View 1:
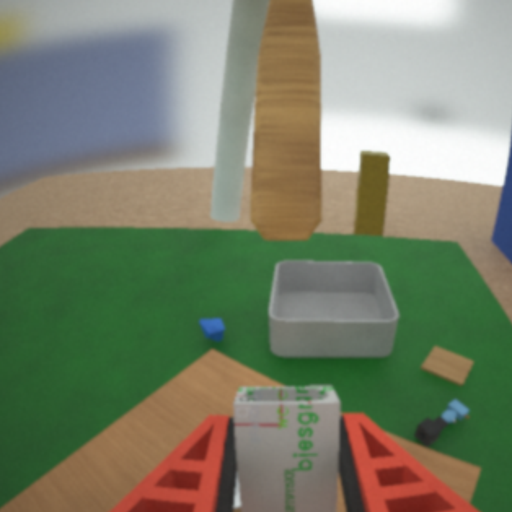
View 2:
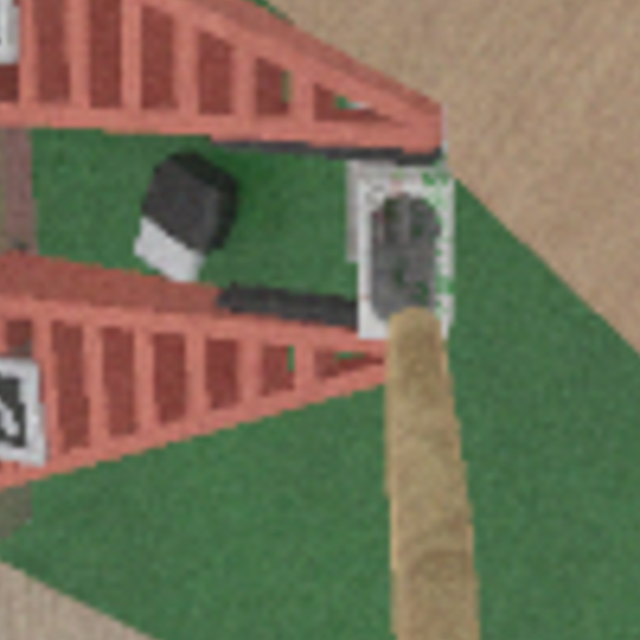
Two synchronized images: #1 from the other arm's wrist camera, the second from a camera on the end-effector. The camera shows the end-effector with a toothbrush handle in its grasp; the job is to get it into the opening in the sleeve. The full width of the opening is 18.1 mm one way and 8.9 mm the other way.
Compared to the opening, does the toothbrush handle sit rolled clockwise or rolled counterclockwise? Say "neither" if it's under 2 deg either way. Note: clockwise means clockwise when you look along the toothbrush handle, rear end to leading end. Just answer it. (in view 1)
neither

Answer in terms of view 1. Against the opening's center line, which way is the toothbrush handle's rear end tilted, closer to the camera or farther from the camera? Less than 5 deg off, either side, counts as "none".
none

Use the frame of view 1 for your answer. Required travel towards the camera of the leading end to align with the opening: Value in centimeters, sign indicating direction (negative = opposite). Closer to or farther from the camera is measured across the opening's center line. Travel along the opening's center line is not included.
0.0

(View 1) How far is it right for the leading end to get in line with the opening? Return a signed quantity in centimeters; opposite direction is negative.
0.0
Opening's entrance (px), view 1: (286, 394)
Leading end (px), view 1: (285, 239)
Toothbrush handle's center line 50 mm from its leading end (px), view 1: (290, 38)
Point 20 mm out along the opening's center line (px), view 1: (285, 301)
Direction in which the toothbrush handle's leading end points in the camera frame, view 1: [0.00, 1.00, -0.01]
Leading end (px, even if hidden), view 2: (412, 360)
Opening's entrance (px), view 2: (404, 262)
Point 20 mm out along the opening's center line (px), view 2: (409, 317)
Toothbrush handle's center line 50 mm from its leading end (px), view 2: (436, 619)
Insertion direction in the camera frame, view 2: [-0.06, -0.31, 0.95]
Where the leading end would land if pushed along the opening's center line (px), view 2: (404, 262)
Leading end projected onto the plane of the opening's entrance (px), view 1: (286, 394)
